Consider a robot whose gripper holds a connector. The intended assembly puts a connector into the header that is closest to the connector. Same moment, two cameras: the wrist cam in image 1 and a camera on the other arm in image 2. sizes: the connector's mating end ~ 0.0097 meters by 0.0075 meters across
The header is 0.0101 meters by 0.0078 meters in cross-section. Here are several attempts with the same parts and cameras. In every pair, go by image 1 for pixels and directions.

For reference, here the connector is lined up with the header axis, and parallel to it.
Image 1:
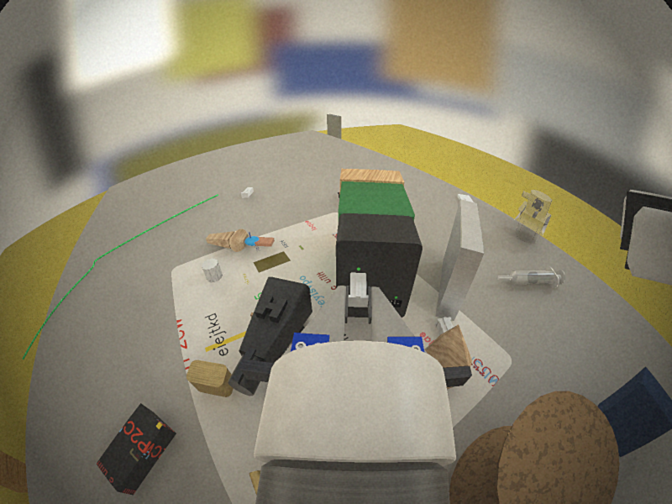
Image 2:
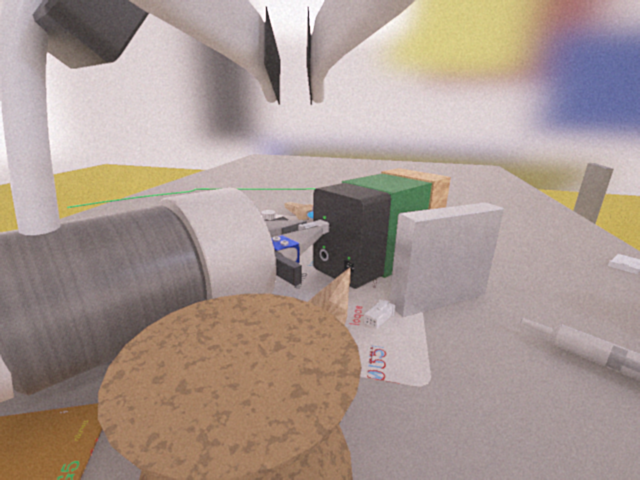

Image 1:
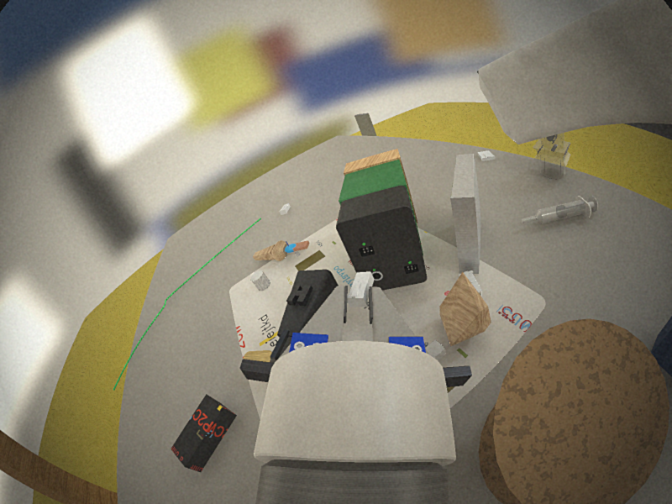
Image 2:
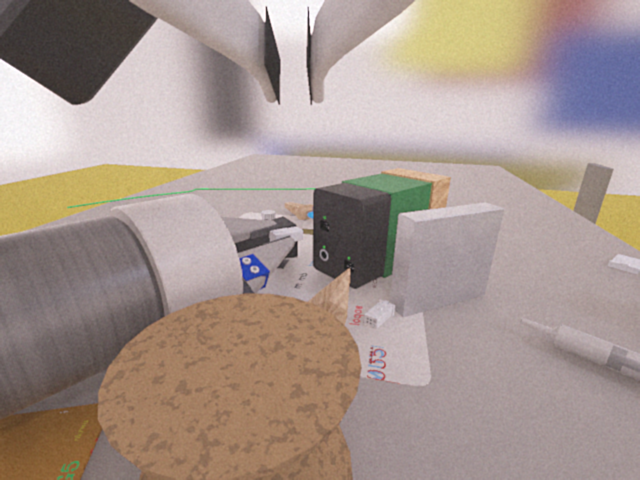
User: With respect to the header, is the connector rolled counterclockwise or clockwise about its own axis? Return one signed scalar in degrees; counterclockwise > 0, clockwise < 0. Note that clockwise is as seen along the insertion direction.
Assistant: 1
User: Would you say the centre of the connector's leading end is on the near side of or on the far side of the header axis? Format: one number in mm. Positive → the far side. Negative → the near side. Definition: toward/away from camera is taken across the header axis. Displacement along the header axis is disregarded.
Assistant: 0.0
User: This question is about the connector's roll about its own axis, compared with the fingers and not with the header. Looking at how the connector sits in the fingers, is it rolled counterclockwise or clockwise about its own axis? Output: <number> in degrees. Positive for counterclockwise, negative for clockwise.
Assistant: 23
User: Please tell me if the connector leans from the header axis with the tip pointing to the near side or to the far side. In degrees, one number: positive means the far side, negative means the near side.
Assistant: -4
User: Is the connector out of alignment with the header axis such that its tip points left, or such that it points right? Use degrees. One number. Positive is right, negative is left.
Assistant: 11
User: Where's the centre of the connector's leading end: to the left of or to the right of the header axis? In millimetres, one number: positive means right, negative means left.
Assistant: 0.0

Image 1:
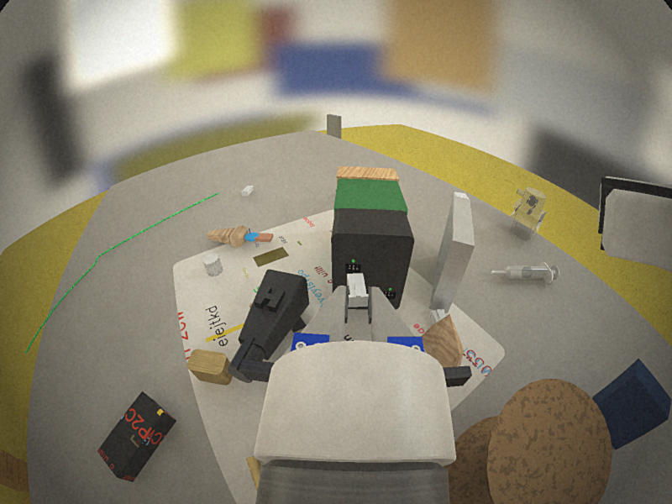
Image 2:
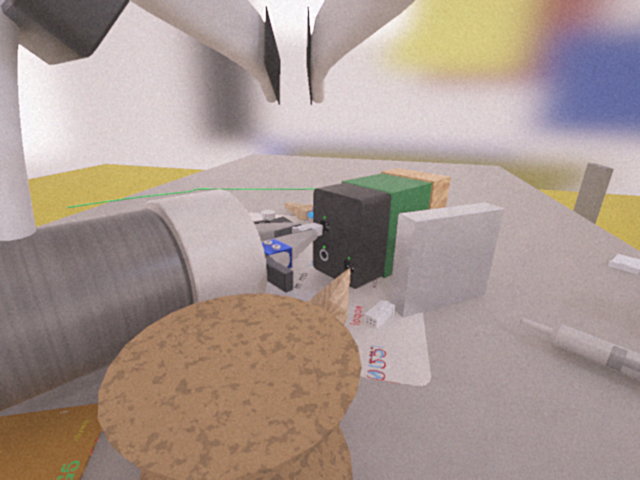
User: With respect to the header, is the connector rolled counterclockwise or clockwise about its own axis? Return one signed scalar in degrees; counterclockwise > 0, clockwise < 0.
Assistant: 0
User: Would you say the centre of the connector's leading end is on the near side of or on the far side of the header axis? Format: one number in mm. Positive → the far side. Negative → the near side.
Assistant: 0.0
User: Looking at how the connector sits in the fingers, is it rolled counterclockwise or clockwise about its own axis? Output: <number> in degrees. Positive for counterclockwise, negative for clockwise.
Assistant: 0
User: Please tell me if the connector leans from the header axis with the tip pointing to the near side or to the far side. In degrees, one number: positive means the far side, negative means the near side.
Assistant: 3
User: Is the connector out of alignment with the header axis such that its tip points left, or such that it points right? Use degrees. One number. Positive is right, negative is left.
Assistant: -6
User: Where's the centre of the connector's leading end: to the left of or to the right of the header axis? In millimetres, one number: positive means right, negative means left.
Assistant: 1.4

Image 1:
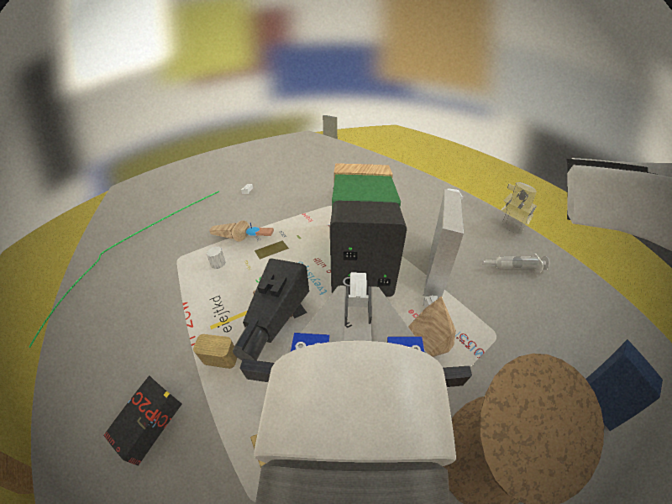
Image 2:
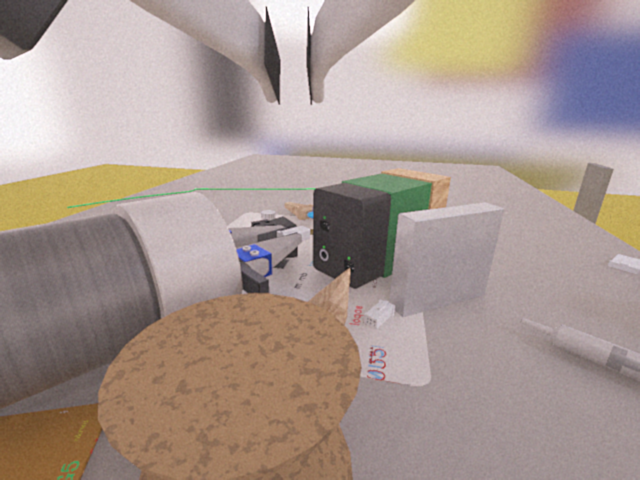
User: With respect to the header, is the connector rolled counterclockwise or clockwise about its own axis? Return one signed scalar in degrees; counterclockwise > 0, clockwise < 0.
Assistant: -1
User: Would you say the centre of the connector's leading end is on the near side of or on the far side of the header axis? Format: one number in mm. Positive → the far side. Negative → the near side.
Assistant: -1.7
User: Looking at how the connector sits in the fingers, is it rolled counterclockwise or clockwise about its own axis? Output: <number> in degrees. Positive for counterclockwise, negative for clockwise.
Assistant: -1
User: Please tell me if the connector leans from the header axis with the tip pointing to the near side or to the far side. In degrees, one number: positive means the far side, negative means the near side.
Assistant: 0
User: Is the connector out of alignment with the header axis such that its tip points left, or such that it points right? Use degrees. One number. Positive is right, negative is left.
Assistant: 1
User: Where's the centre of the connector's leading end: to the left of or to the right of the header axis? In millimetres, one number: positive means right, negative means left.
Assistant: 5.2

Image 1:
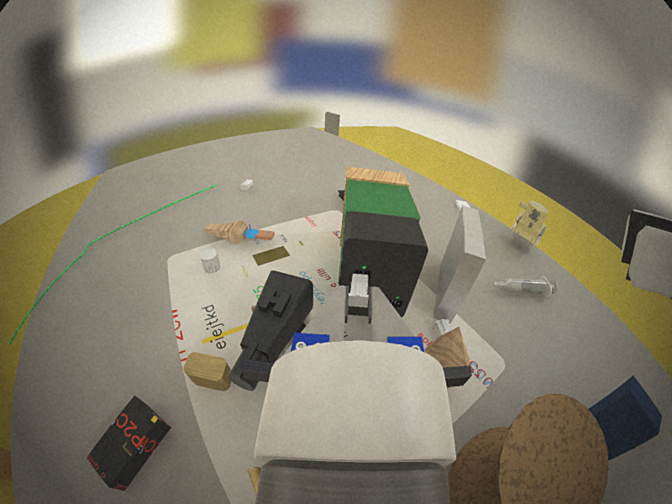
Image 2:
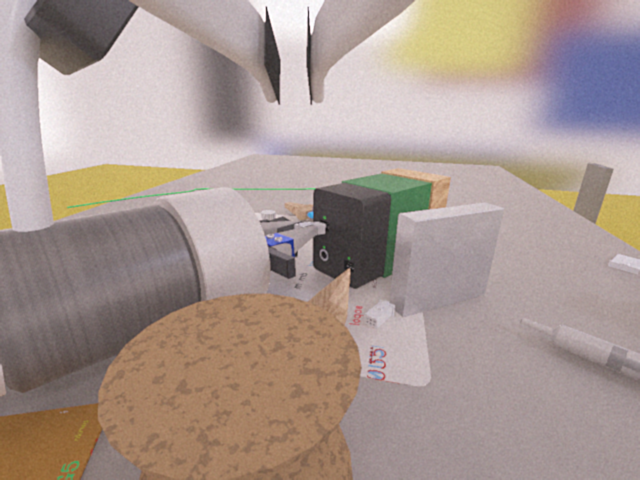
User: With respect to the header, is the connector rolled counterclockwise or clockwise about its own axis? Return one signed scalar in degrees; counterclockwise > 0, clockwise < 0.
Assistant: 4
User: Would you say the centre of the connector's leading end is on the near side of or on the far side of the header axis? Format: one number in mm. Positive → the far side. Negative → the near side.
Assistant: 1.2
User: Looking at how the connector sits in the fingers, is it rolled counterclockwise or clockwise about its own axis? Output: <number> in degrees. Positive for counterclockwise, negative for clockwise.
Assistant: 0
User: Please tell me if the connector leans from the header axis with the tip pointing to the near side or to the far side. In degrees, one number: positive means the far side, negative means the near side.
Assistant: 6
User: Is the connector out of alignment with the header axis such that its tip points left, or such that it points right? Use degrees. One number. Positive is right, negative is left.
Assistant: 4
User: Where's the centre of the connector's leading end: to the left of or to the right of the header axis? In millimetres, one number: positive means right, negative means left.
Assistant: -1.5
